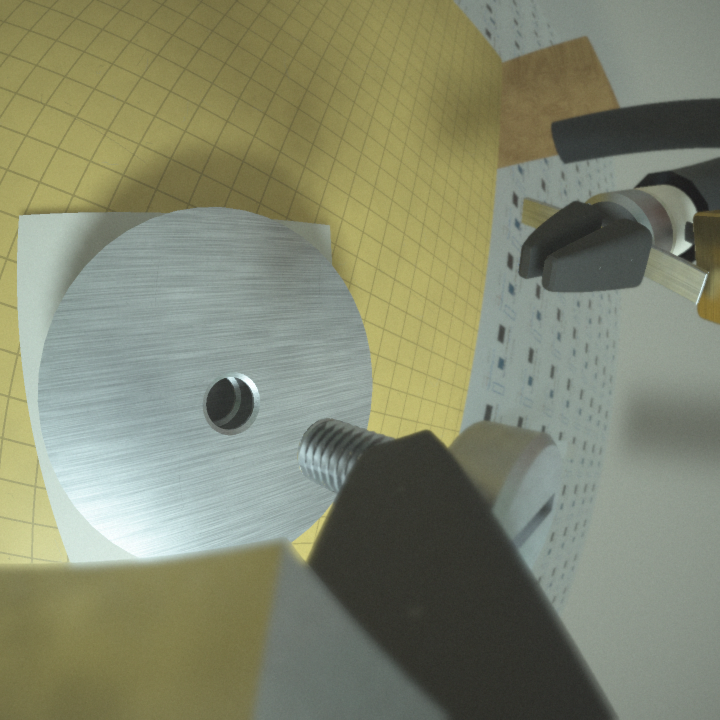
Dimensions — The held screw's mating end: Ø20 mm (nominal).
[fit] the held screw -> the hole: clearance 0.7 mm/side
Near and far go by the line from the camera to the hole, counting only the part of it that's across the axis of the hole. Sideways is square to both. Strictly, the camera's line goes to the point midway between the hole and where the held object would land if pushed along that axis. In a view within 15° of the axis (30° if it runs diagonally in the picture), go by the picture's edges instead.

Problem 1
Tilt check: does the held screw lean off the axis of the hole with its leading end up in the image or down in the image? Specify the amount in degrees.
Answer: up, 3°
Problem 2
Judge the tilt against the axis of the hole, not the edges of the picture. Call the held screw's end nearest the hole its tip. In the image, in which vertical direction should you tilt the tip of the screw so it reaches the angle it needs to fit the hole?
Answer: Down
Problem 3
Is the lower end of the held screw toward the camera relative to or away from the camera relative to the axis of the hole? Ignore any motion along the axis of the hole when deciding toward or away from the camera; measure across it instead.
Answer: away
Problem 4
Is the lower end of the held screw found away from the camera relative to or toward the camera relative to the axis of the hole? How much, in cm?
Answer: away, 0.66 cm
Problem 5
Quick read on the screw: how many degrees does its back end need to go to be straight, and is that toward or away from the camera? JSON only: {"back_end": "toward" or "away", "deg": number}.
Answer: {"back_end": "toward", "deg": 3}
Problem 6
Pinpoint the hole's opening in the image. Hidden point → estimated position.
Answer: (232, 404)
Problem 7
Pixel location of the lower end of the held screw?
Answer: (322, 449)
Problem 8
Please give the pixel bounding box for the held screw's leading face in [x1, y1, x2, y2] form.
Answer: [297, 419, 345, 478]
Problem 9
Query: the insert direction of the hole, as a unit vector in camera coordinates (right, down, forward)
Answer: [-0.67, -0.04, 0.74]
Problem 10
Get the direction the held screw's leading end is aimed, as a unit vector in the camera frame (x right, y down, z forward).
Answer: [-0.69, -0.10, 0.72]
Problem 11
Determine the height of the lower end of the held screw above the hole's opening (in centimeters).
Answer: 5.46 cm
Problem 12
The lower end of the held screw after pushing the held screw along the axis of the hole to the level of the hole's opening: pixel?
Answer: (242, 419)
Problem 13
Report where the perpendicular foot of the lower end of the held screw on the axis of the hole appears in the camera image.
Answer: (310, 429)
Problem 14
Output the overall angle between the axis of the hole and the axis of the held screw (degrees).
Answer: 4°
